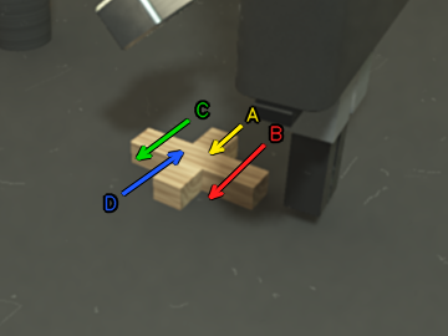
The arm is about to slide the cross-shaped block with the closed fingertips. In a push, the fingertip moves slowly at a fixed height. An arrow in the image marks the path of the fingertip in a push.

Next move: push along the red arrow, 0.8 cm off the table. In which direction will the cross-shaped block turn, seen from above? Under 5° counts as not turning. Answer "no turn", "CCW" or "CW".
CW
